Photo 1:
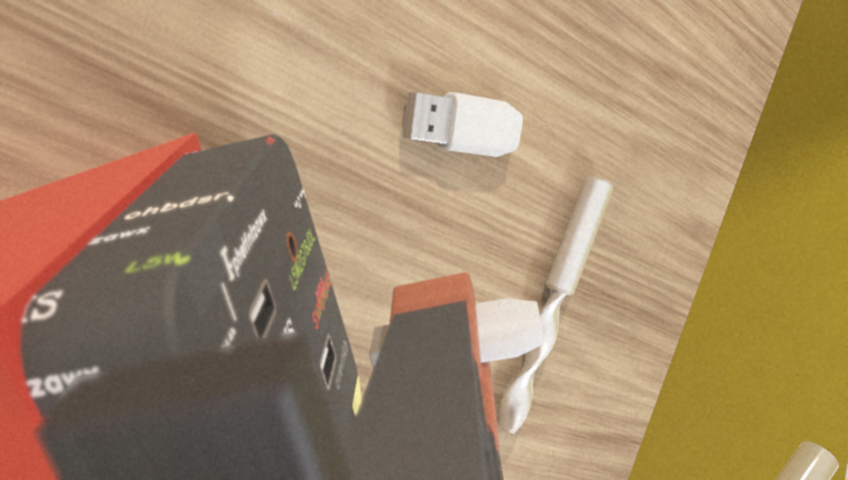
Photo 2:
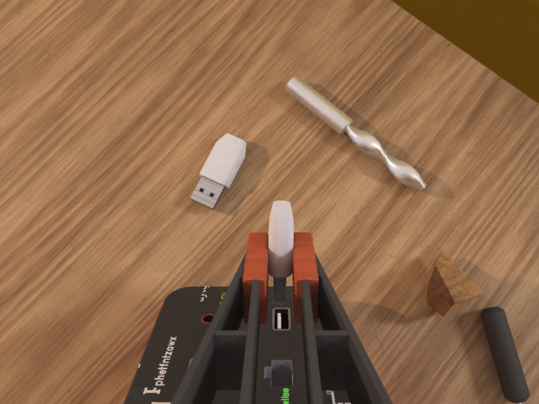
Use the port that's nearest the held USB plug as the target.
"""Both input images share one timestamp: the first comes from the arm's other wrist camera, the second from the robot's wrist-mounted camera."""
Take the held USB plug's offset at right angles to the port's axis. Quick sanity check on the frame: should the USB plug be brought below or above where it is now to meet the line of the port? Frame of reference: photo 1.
Below
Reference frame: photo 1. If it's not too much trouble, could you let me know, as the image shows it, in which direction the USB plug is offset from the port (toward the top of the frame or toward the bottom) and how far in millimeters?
Toward the top of the frame, 0.8 mm
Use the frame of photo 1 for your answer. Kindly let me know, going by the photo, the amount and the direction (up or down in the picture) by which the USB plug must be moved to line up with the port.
Down, 0.8 mm
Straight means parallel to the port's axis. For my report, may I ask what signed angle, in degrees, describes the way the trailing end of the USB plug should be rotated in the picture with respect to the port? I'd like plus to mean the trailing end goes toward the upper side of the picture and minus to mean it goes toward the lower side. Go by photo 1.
+2°
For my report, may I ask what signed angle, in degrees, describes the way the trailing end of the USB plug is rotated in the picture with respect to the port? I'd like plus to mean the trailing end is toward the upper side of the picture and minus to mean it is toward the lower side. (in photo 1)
-2°
